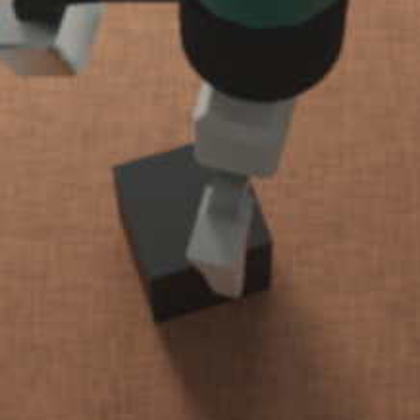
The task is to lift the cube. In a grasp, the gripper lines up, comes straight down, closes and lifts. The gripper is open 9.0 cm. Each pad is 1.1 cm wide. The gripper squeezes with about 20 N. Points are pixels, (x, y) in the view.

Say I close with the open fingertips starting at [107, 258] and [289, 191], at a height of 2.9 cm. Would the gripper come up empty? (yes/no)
no
